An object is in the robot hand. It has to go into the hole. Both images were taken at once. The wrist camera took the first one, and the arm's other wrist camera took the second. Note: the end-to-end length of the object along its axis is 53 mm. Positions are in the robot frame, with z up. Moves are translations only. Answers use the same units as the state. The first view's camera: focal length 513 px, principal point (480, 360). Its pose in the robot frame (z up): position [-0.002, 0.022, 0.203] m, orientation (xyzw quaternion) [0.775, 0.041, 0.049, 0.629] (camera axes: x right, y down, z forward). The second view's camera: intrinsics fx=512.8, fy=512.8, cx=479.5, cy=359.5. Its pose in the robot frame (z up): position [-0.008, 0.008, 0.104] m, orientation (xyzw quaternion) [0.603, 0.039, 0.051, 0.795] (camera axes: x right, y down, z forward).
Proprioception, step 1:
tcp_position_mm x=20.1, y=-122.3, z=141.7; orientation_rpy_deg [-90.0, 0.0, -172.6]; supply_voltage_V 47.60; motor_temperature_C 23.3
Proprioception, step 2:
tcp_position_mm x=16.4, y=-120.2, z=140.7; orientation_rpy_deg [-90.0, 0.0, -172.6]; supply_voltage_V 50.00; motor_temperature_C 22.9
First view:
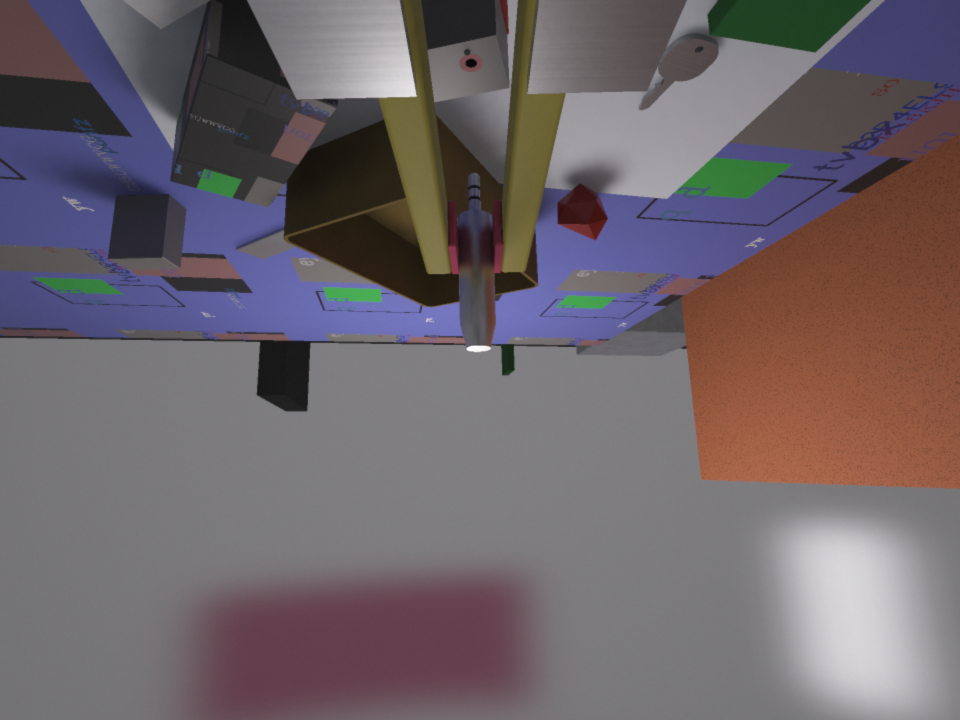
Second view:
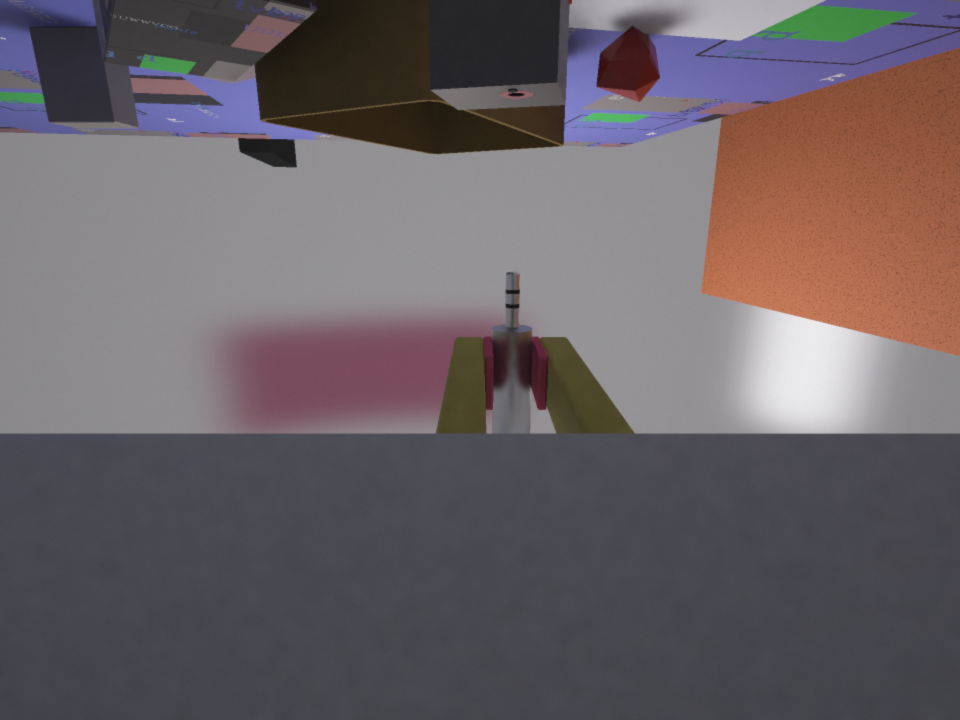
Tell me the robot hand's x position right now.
16.4
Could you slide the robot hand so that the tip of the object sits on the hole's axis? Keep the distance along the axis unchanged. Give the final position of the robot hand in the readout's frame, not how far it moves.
x=16.5, y=-120.2, z=140.7
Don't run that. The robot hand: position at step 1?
x=20.1, y=-122.3, z=141.7
